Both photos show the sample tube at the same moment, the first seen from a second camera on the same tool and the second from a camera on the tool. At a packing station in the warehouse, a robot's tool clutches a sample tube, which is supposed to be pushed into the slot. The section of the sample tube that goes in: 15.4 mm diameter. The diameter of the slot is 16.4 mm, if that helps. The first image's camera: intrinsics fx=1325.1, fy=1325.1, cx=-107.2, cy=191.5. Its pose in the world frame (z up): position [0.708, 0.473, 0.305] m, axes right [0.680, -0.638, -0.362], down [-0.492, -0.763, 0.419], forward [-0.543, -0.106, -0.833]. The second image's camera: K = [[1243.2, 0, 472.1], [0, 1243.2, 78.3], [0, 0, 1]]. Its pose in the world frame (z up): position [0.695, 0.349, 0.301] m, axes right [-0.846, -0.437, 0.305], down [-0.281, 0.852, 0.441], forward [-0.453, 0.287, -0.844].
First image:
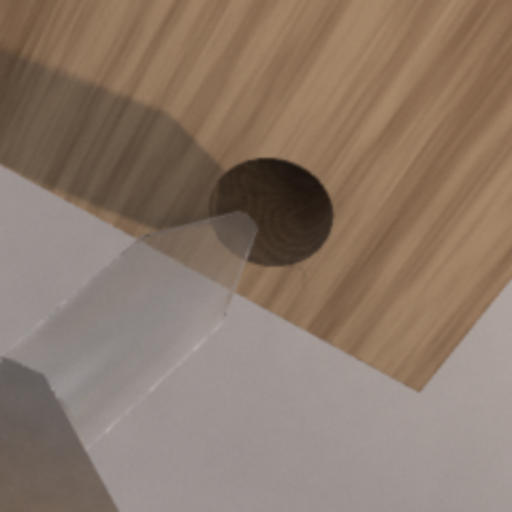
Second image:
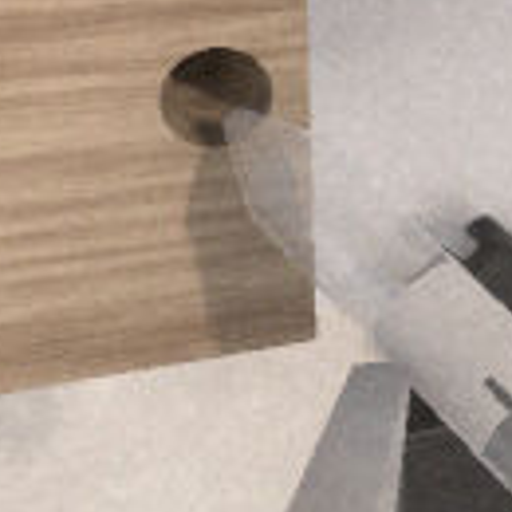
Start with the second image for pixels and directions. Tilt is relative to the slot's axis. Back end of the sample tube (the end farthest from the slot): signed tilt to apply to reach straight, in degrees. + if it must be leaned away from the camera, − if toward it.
-26°
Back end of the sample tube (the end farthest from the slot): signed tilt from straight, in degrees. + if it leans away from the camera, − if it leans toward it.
26°
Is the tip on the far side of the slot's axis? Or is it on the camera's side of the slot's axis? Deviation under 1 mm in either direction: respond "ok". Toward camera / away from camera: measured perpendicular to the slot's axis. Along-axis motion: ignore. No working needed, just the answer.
Far side
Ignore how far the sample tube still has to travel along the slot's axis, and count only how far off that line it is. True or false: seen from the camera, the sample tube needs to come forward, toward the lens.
True
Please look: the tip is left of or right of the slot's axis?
Right
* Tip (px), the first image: (245,223)
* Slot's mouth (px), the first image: (269,213)
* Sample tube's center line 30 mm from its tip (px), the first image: (94,357)
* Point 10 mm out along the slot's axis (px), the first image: (260,246)
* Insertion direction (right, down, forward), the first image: [0.36, -0.42, 0.83]
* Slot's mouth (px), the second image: (216,98)
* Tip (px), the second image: (233,118)
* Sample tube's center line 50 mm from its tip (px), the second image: (467,356)
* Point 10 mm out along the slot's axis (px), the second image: (226,130)
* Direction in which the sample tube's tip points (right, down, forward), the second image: [-0.68, -0.60, 0.42]
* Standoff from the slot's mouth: 2.4 mm
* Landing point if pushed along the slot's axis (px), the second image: (230,110)
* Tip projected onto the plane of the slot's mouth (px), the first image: (247,215)
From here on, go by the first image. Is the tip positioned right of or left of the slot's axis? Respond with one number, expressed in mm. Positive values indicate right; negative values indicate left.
-2.7
